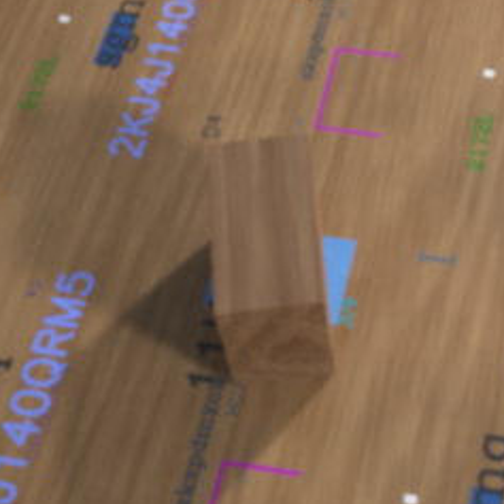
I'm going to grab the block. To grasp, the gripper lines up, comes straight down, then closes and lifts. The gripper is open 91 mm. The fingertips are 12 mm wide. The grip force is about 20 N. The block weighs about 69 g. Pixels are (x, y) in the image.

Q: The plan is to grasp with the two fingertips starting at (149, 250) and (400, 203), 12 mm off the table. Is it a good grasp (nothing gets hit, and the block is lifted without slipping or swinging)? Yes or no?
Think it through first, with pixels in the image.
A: Way in: clear.
The fingers overlap it by 40 mm from their tips.
Width at the pads: 34 mm
Once gripped, the pads press on it about 5° from head-on.
Weight: about 69 g
Center of mass: (272, 259), 22 mm horizontally from the middle of where it's gripped
The pads can hold that.
Answer: Yes
